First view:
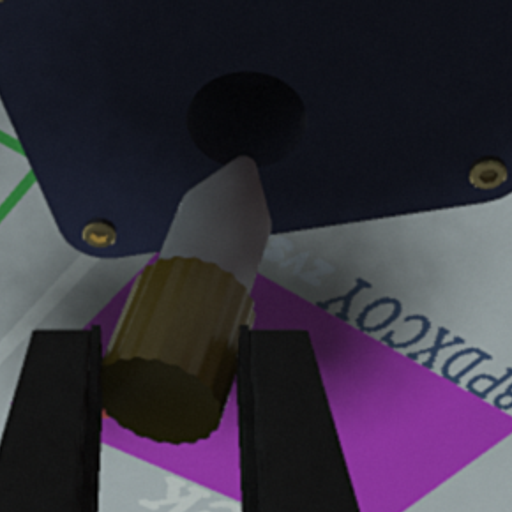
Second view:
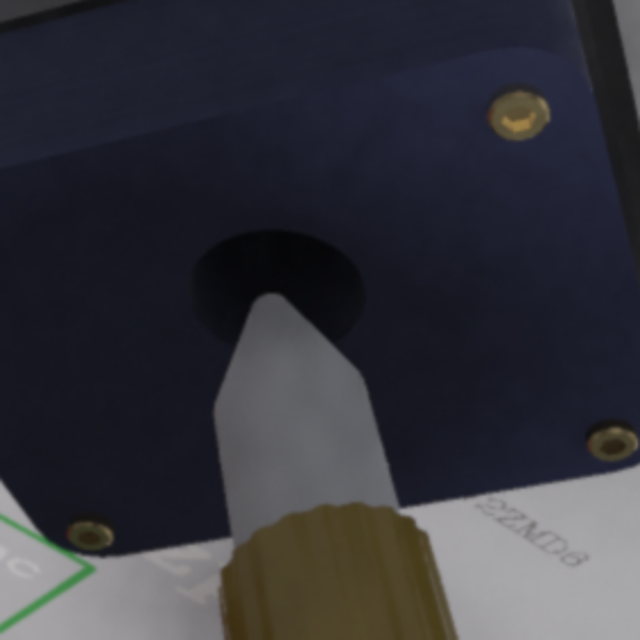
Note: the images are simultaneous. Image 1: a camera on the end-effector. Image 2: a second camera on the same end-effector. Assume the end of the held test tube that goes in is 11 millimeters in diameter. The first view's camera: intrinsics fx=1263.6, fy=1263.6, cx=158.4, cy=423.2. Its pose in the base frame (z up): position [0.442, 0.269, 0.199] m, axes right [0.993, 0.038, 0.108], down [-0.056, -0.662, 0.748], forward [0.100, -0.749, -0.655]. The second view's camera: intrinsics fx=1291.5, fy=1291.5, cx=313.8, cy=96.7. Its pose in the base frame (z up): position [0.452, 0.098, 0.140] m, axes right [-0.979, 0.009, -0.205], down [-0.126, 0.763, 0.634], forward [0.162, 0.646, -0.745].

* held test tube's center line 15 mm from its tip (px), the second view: [302, 462]
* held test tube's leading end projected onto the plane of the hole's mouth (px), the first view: [246, 142]

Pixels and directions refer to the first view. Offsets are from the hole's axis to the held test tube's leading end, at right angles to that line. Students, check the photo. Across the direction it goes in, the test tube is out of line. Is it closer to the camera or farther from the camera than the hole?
Farther

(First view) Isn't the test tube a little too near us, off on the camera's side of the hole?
No
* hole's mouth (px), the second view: [276, 295]
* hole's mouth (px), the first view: [246, 121]

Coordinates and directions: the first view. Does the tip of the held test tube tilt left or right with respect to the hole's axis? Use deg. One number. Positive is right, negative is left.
12

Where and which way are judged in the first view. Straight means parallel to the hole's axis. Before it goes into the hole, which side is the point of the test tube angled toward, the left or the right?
It's angled toward the right.
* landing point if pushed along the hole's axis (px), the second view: [272, 267]

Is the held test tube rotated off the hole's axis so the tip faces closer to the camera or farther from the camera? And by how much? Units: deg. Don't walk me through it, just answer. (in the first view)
0°
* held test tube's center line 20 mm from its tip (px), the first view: [202, 279]
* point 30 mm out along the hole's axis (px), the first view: [237, 300]
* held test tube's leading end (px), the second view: [269, 306]
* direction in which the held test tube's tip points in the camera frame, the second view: [-0.18, -0.58, 0.80]
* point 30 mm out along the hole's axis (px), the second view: [252, 639]
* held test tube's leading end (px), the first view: [245, 165]

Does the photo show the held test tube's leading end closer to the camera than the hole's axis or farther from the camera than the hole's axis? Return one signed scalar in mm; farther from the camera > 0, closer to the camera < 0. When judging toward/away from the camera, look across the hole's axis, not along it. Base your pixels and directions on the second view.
-3

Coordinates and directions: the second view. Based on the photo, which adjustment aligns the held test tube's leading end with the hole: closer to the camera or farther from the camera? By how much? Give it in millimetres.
3 mm farther
